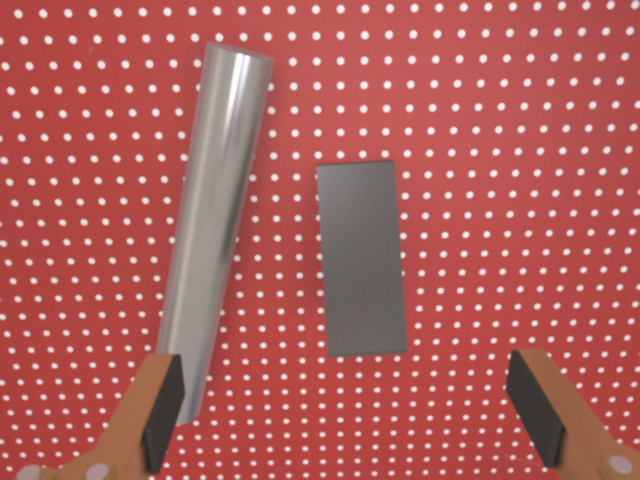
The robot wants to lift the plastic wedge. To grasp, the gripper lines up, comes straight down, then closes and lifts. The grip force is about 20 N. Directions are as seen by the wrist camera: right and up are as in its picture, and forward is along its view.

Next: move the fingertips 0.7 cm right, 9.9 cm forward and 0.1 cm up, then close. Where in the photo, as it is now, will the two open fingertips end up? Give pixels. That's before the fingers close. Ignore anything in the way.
[248, 322] and [452, 320]

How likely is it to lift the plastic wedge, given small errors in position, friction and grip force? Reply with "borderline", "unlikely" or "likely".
likely

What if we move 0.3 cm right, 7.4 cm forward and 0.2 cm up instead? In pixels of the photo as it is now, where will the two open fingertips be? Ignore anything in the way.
[230, 328] and [456, 325]

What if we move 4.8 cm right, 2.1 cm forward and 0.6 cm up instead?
[335, 342] and [622, 338]

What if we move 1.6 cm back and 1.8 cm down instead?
[169, 449] and [526, 444]

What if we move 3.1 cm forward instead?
[204, 353] and [478, 349]

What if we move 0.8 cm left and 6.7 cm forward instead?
[204, 335] and [436, 332]

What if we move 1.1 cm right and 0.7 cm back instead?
[215, 379] and [553, 375]

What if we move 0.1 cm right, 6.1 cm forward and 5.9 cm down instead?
[221, 476] and [459, 472]
